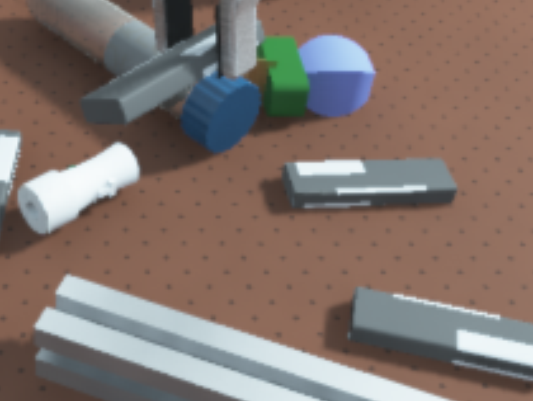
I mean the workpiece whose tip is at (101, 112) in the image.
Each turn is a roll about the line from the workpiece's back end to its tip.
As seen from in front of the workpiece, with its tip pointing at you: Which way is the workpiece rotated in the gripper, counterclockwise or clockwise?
counterclockwise
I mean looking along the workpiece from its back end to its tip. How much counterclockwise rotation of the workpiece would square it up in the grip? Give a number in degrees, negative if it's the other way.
18.0
